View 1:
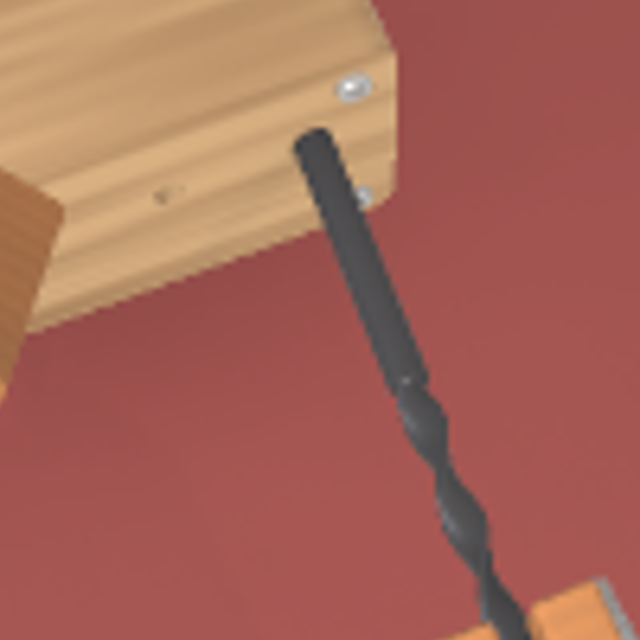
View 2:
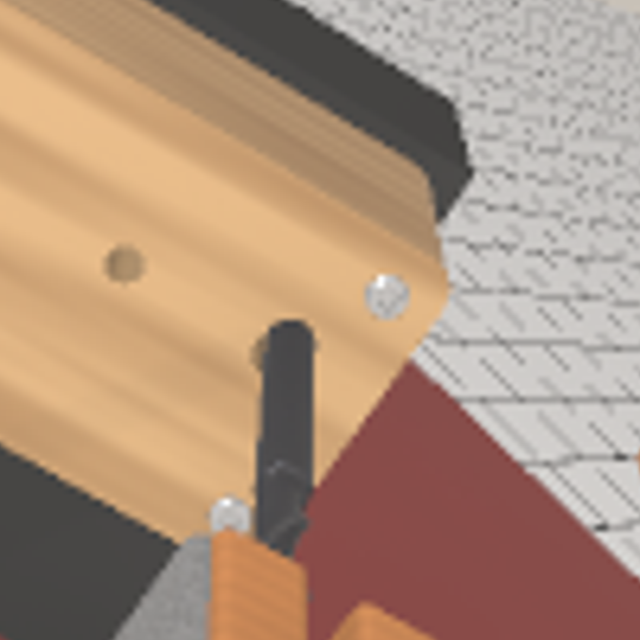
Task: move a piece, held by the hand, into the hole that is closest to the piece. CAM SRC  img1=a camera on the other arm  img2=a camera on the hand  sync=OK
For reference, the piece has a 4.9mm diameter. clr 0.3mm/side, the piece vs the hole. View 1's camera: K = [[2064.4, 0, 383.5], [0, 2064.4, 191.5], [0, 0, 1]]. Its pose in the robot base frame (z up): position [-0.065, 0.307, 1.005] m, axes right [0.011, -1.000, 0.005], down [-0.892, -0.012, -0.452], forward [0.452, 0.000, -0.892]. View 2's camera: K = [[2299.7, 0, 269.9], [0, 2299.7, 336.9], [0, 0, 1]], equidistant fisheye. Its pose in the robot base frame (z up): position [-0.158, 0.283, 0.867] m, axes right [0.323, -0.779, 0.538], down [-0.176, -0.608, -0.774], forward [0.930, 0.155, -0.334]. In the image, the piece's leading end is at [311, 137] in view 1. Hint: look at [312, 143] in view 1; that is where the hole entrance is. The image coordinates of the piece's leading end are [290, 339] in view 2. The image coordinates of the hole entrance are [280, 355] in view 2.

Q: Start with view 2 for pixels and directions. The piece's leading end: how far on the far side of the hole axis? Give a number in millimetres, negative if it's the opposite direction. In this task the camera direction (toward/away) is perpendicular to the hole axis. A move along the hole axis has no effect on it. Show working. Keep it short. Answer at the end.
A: View 2: leading end at [290, 339], hole at [280, 355]
View 1: leading end at [311, 137], hole at [312, 143]
Let g be the gap along the axis, d the offset away from view 2's camera, and s the offset to the right in view 2
s ≈ 1.0 mm
In view 2 it looks -1.5 mm out along the axis: 0.41 g + 0.91 d = -1.5
In view 1 it looks -0.7 mm out along the axis: 0.89 g + 0.41 d - 0.19 s = -0.7
Solving: g = 0.2 mm, d = -1.8 mm
Answer: -1.8
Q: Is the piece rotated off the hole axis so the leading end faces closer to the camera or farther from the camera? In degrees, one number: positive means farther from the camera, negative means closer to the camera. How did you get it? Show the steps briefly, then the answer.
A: If it were straight, the piece would be seen about 24° from end-on
It's seen about 23° from end-on
Its rear end leans 24 - 23 = 1° closer to the camera, so its leading end points farther from the camera
Answer: 1
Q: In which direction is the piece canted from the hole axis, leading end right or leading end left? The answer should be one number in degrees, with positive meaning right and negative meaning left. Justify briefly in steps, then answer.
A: Leading end at [290, 339]
30 mm back along its center line: [283, 475]
If it were straight, that would be at [294, 481]
The difference has a component of 10.7 px left
At about 11.81 px/mm, that's 10.7 / 11.81 = 0.9 mm
Its rear end leans asin(0.9 / 30) = 2° that way, so its leading end points right
Answer: 2
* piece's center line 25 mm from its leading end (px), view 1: [385, 323]
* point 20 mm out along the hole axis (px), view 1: [376, 287]
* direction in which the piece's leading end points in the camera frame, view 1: [-0.35, -0.84, 0.42]
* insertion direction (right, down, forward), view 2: [-0.01, -0.40, 0.92]
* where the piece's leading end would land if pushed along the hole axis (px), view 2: [290, 339]
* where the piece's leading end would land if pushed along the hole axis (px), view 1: [310, 136]
